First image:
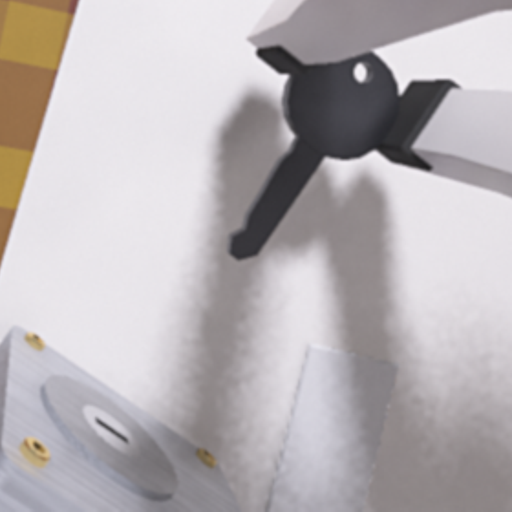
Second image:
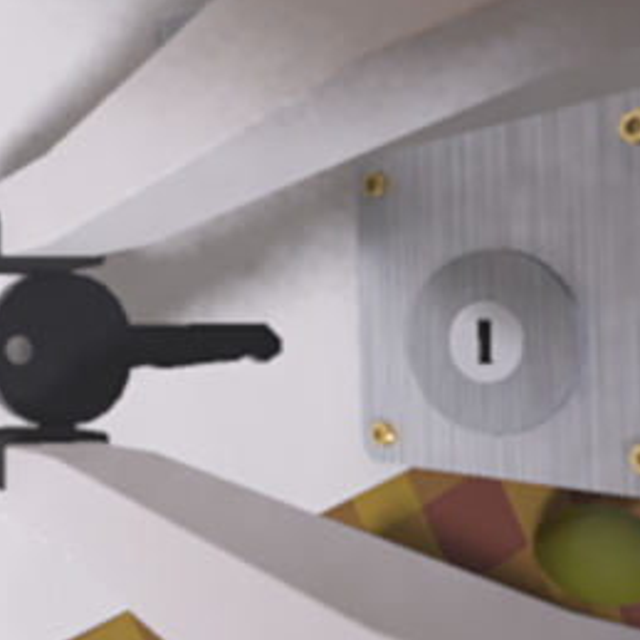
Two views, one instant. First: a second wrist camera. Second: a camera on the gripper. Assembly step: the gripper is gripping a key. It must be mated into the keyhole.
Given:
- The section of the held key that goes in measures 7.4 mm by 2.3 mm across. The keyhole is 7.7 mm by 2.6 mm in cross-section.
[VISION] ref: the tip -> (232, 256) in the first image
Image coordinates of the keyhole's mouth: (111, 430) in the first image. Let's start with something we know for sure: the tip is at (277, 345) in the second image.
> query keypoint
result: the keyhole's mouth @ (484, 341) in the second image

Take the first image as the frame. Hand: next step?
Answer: It's lined up and straight, so guide it straight in.
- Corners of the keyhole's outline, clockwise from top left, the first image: (94, 416), (127, 438), (128, 444), (95, 422)
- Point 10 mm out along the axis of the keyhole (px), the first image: (143, 384)
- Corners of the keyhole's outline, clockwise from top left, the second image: (477, 319), (491, 318), (492, 365), (478, 364)
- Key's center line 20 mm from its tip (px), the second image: (164, 347)
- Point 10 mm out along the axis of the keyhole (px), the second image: (433, 342)
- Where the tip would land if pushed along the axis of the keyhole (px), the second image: (484, 342)
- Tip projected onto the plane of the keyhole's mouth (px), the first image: (111, 430)

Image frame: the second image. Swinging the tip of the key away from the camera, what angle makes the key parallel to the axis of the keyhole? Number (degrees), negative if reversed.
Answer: -0.4
